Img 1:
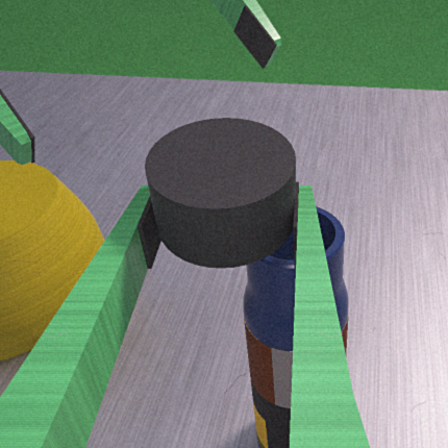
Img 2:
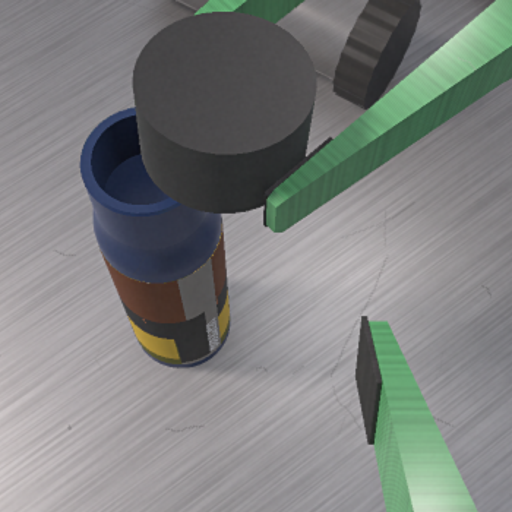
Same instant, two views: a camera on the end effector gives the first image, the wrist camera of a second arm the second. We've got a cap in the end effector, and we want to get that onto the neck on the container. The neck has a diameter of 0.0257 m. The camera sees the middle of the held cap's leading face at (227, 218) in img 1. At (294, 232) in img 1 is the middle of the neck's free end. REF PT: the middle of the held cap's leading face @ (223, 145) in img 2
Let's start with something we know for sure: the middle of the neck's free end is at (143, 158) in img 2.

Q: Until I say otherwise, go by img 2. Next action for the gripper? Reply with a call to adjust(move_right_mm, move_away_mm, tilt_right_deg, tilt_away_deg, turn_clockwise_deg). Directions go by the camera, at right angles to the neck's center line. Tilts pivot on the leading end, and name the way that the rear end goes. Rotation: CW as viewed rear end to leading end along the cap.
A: adjust(-15.8, 7.1, -4, -5, 0)
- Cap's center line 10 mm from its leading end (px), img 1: (224, 184)
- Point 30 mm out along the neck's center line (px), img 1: (291, 126)
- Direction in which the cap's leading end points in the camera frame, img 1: [-0.04, 0.74, 0.67]
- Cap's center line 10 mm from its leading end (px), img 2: (224, 108)
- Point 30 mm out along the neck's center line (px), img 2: (119, 59)
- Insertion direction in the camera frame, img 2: [0.02, 0.32, 0.95]
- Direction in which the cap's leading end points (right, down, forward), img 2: [-0.03, 0.41, 0.91]
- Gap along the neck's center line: 11 mm
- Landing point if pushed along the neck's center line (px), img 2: (225, 177)
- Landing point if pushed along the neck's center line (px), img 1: (231, 256)
